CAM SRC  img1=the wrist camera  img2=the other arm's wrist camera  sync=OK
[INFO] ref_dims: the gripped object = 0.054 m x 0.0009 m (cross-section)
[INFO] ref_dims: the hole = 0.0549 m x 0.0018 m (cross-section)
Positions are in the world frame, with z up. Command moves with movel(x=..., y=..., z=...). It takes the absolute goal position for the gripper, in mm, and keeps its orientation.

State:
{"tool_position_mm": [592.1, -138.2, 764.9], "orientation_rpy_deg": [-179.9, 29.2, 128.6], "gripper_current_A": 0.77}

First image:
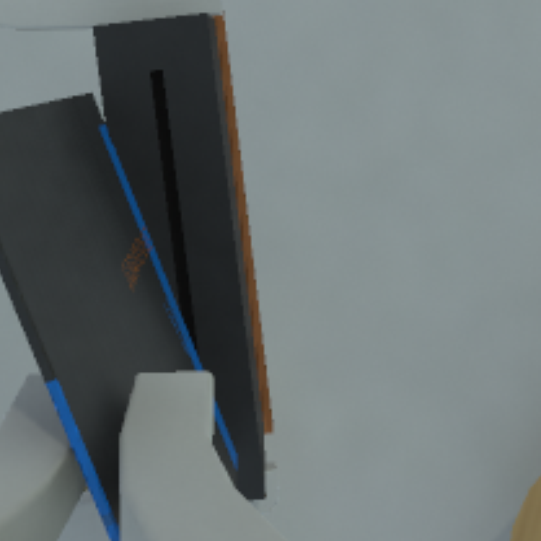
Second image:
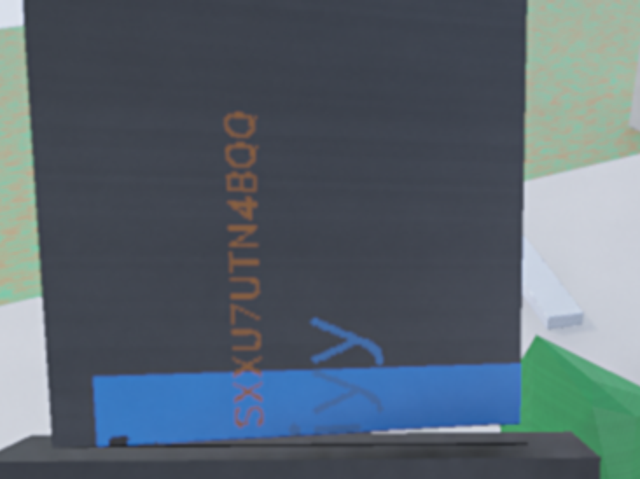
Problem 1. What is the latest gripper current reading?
0.77 A
